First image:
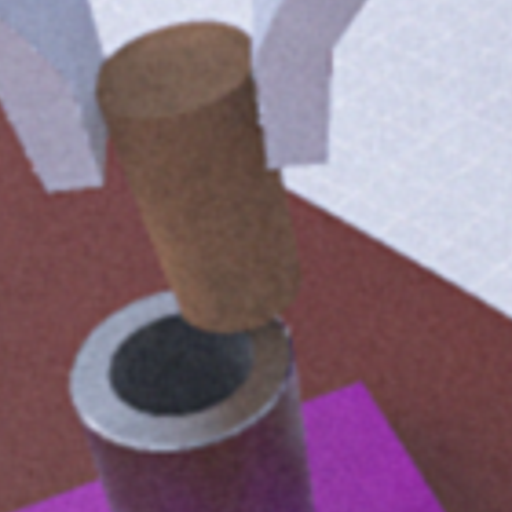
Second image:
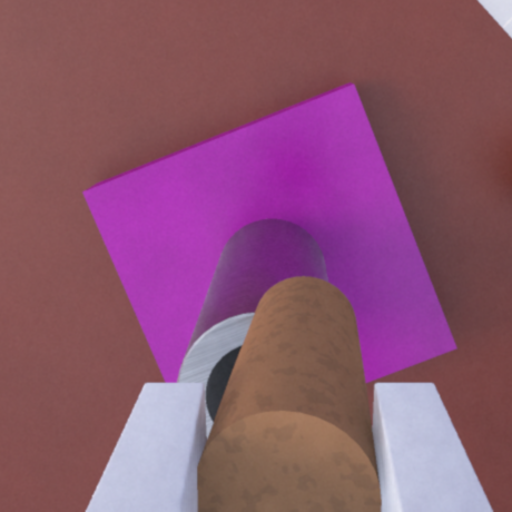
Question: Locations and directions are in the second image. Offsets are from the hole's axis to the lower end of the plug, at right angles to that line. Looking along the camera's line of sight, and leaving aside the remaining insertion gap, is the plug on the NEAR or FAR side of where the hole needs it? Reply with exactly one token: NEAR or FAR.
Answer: NEAR
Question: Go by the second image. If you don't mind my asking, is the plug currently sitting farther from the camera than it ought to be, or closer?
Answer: closer
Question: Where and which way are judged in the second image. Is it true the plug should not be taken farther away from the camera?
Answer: No
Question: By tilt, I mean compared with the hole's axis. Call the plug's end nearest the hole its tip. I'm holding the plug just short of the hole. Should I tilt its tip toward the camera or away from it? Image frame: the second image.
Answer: Away from the camera.
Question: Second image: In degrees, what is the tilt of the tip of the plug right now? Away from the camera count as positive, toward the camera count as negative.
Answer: -2°
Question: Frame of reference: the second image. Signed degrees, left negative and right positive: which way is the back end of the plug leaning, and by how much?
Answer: -5°
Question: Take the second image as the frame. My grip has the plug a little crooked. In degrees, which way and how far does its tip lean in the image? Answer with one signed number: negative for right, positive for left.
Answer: -5°
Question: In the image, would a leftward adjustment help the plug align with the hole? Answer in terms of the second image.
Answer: Yes
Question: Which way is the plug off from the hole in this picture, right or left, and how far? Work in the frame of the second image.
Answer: Right, 8.6 mm
